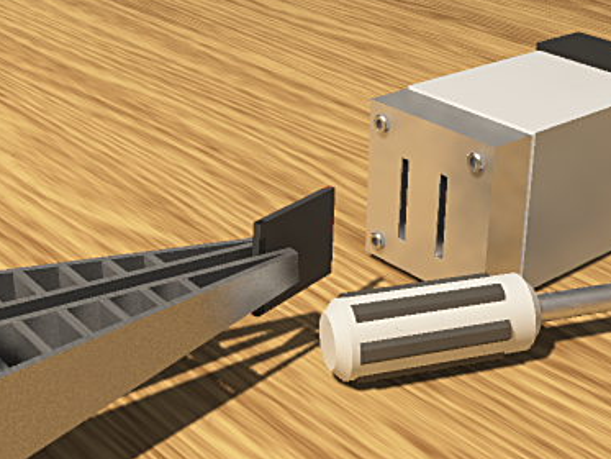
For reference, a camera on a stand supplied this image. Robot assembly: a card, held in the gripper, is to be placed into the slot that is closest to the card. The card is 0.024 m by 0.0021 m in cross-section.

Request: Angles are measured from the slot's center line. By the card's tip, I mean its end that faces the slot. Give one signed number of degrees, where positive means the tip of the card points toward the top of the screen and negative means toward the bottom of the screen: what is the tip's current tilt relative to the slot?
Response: 5.4

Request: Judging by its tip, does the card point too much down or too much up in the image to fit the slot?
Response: up

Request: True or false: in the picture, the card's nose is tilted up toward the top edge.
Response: True

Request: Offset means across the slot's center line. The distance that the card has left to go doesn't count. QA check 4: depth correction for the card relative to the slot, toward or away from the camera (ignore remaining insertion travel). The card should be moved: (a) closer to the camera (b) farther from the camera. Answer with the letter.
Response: b

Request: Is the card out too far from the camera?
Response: No

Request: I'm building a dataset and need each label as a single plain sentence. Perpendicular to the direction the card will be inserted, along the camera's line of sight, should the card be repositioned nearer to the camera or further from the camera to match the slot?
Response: It should be repositioned further from the camera.

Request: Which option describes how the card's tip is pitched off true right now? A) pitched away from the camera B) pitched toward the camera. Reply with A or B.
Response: A

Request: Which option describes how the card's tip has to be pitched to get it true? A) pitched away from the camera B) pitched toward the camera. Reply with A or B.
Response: B

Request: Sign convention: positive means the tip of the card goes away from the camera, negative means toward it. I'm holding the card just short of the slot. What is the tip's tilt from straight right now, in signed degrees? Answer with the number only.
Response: 14.8
